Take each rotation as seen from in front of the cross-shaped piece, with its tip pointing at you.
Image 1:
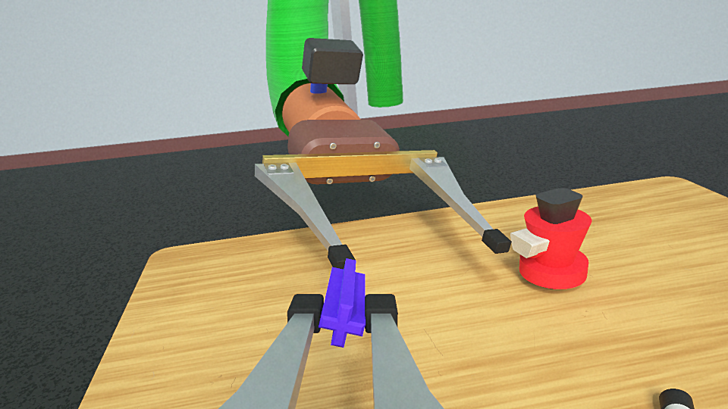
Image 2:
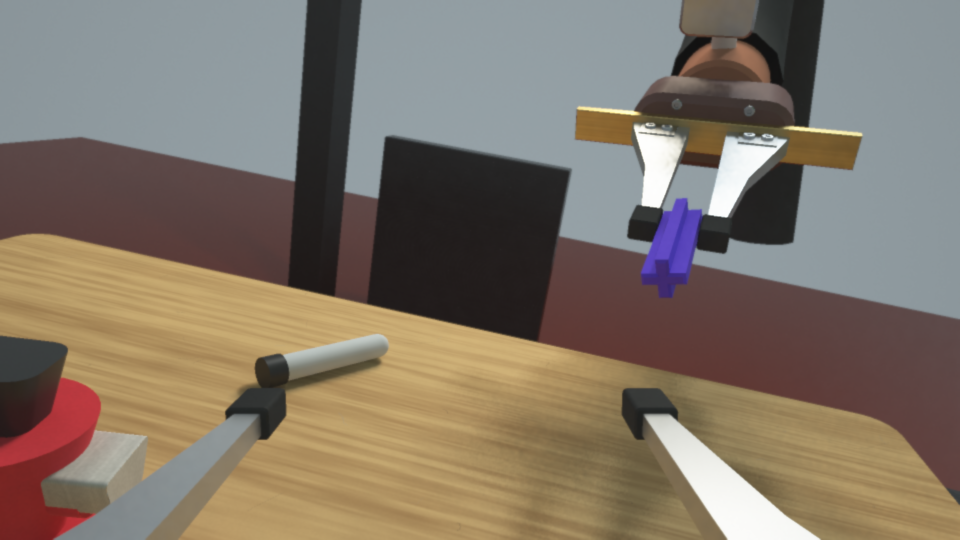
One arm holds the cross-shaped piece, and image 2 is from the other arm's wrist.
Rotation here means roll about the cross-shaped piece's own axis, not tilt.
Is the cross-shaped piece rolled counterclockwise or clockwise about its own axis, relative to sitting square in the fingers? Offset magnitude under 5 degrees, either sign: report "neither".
counterclockwise
